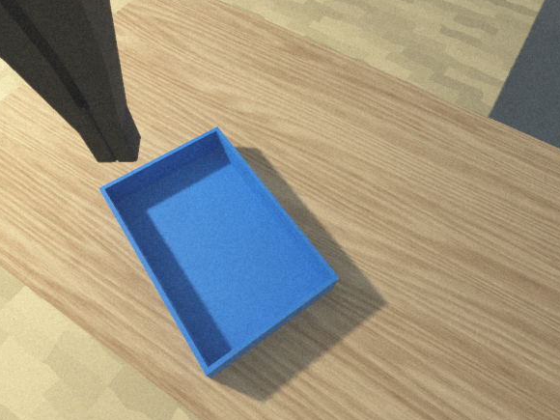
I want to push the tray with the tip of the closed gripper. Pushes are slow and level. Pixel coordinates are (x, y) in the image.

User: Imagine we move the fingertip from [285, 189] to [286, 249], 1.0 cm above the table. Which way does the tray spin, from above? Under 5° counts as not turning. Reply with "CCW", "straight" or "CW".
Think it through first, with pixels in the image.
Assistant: In the image, it goes mostly down.
The center of mass is at [215, 240].
The push's line passes right of the center of mass.
Pushing down, right of the center of mass, turns it clockwise.
Answer: CW
